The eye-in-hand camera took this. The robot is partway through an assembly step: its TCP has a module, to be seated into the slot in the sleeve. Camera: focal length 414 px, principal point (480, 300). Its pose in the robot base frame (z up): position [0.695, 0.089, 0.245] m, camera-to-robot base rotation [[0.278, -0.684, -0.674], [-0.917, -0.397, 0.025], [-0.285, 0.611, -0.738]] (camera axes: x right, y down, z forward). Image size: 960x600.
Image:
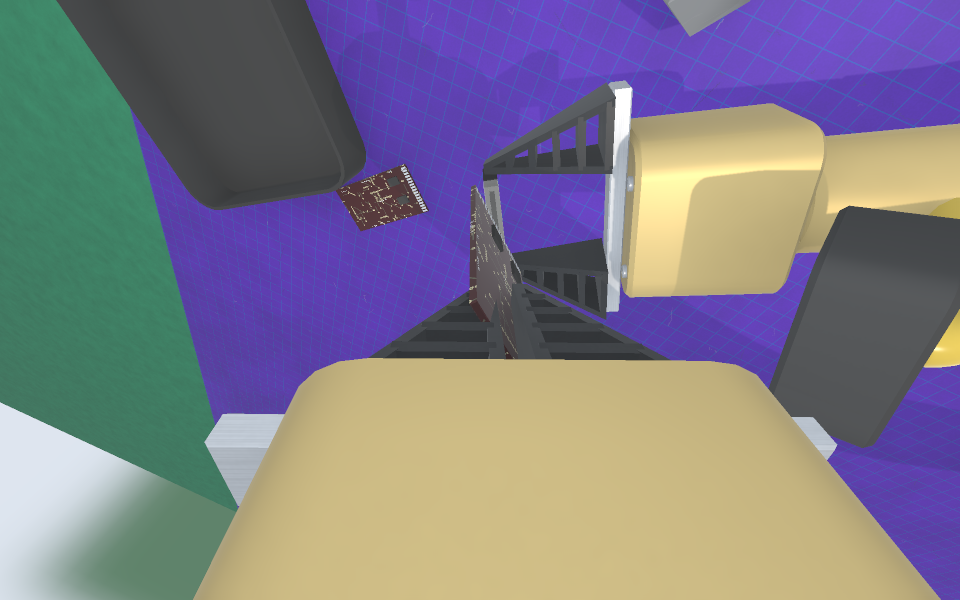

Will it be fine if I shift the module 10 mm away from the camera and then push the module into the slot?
Not yet. Turn the module 19° clockwise, as seen from its tail end. Then make that move, and guide it straight in.
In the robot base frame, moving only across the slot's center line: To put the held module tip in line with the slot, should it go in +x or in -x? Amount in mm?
-x, 9 mm
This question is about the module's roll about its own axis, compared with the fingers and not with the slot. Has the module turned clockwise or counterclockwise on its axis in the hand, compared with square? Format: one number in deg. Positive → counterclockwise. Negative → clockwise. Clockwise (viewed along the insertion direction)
28
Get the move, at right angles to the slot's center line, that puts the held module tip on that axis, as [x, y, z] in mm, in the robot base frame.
[-9.0, -4.0, 0.6]
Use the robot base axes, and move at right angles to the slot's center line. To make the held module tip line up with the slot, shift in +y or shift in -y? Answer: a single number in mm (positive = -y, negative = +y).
4
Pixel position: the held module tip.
(497, 231)
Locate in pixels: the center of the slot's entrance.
(497, 236)
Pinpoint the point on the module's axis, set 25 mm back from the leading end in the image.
(501, 269)
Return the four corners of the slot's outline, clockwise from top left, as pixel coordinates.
(488, 191), (494, 190), (504, 275), (499, 276)
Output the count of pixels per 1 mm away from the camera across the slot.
2.4
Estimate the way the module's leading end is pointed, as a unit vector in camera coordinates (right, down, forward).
[-0.01, -0.56, 0.83]
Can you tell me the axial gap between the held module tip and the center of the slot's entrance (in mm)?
17 mm
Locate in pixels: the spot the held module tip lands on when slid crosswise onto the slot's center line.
(499, 257)
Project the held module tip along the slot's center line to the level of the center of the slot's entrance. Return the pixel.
(495, 212)
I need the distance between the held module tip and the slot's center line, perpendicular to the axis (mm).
10 mm
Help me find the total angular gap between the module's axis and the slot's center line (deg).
0°
